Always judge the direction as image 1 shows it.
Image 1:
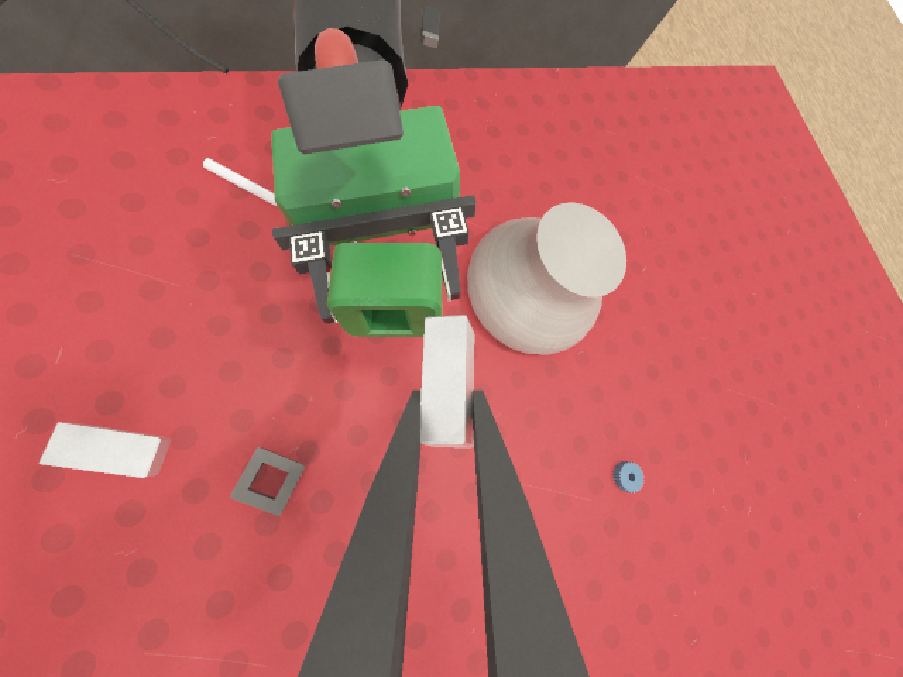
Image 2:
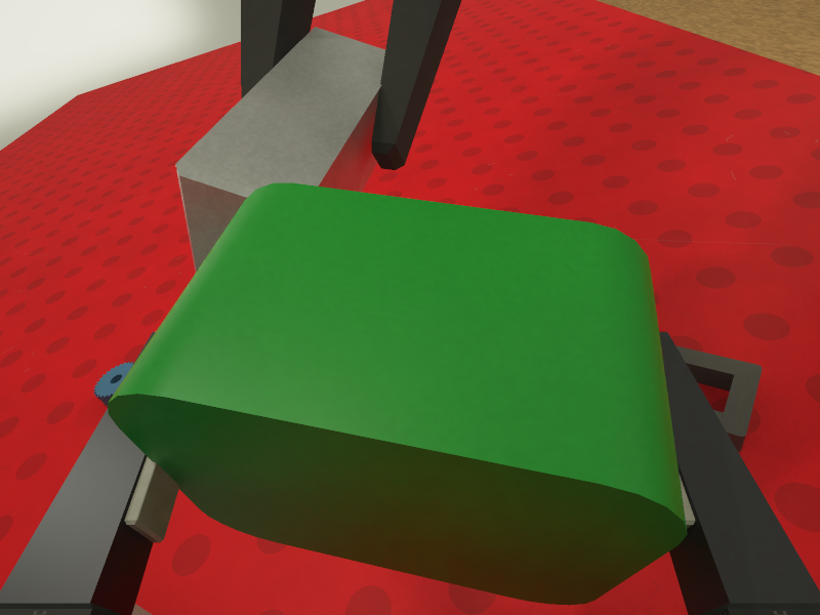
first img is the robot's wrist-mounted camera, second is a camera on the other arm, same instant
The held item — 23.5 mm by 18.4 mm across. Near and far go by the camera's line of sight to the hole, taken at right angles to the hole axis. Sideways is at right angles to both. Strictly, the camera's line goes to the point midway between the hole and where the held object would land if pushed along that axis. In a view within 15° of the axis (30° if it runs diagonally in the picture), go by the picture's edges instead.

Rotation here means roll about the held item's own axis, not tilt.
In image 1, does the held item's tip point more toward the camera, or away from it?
away
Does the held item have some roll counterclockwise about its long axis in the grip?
yes
